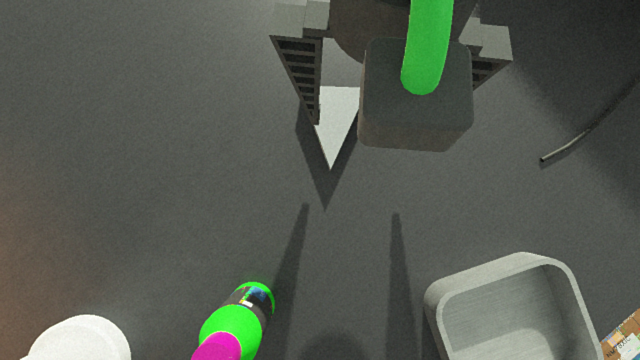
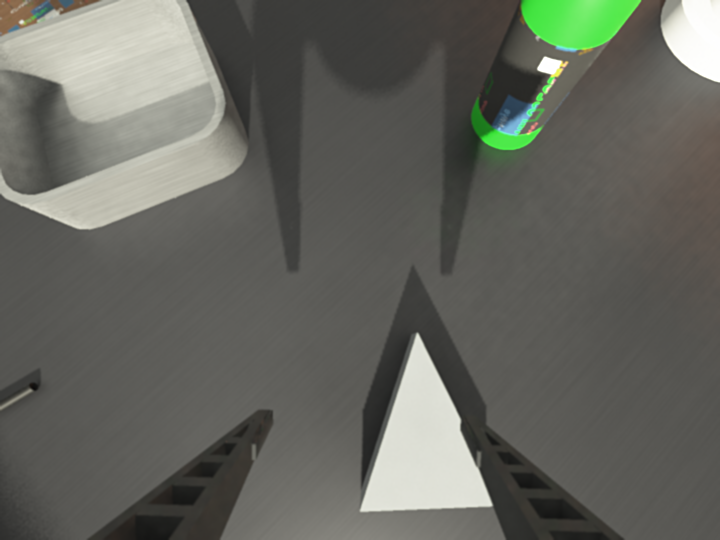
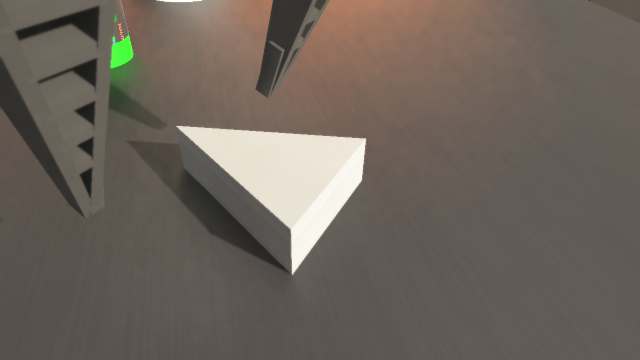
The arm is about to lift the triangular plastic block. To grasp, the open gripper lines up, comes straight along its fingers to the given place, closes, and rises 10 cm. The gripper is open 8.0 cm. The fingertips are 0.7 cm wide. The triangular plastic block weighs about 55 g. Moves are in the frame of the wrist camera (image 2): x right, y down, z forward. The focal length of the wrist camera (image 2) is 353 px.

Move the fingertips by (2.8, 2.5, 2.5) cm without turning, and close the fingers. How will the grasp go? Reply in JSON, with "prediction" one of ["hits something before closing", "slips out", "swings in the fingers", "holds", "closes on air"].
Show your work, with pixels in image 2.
Open fingertips: (341, 445) and (502, 450)
Their height above the table: 1.4 cm
Way in: clear.
The fingers overlap it by 1.2 cm from their tips.
Width at the pads: 5.2 cm
Once gripped, the pads press on it about 25° from head-on.
Weight: about 55 g
Center of mass: (422, 439)
The pads can hold that.
Answer: {"prediction": "holds"}
